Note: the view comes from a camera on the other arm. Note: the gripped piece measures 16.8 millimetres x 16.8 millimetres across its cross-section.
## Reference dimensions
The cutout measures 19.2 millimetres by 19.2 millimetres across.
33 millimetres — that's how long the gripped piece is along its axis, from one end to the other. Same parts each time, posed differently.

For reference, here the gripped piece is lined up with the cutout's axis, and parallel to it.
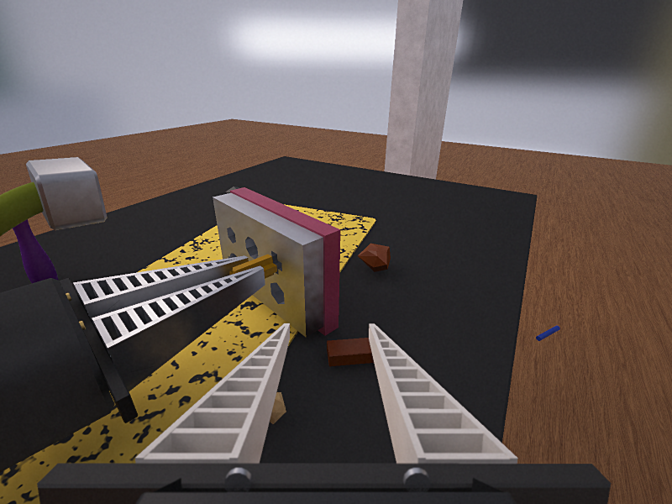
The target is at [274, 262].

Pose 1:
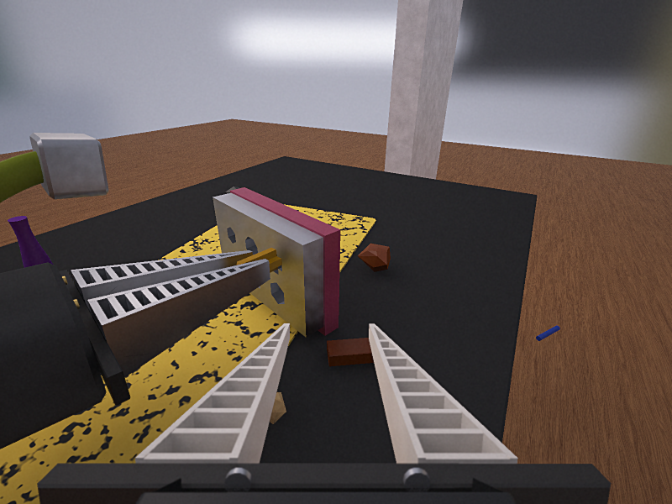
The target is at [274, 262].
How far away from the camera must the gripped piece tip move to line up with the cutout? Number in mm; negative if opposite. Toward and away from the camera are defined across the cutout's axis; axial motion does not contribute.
+10.3
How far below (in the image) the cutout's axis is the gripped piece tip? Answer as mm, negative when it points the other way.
-3.5

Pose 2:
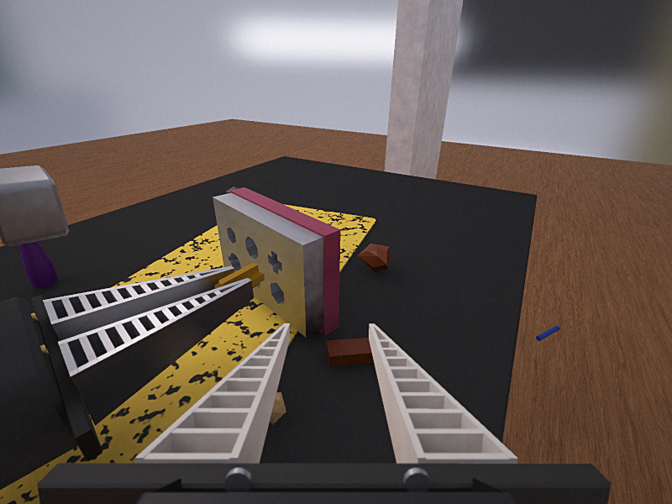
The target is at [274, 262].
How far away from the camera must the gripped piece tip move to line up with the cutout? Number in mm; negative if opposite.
+5.2
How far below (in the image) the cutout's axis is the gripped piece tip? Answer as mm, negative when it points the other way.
+2.1

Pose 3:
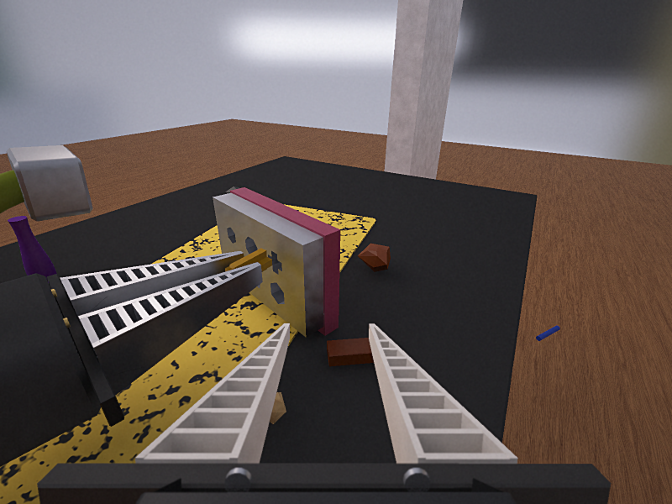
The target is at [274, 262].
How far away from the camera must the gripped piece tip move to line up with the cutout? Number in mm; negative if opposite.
+4.1
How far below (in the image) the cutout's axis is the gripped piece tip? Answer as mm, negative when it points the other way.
-6.4

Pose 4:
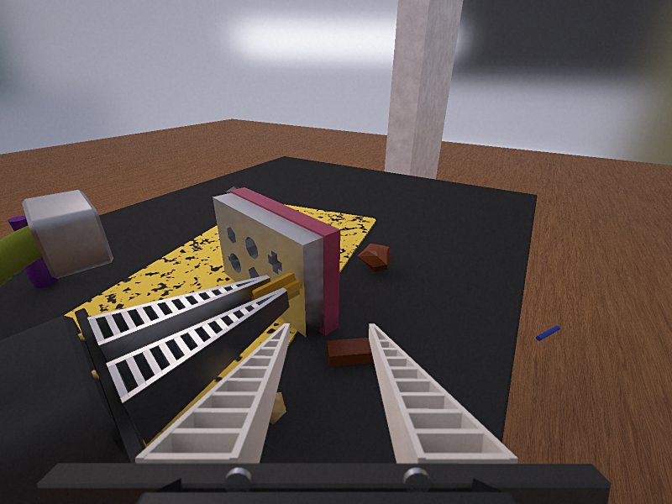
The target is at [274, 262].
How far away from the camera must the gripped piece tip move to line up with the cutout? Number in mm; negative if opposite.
+25.6
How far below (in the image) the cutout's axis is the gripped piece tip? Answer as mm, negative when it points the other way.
+20.4

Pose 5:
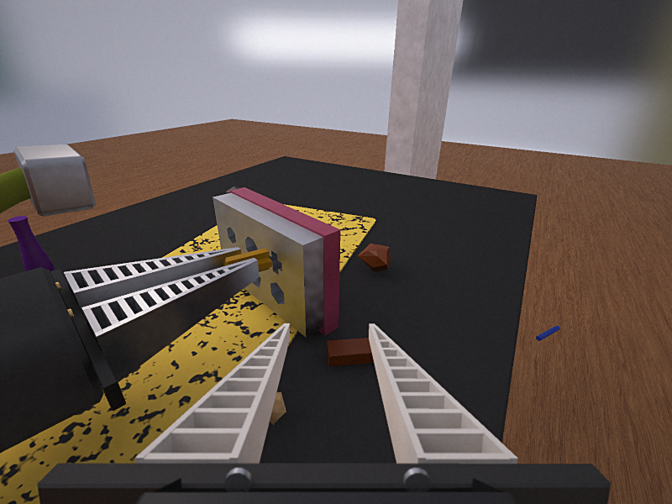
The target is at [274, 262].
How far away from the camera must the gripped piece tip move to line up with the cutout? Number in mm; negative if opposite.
+3.4
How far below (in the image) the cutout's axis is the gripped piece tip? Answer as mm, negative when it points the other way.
-5.2

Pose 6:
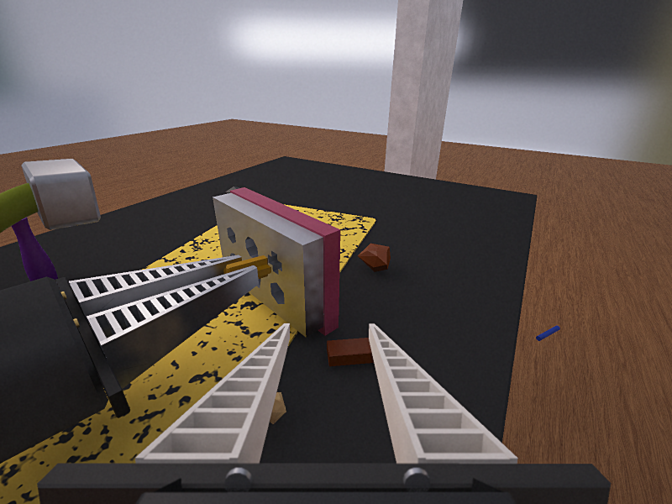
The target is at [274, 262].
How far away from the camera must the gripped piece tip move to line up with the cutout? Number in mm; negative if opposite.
-5.5
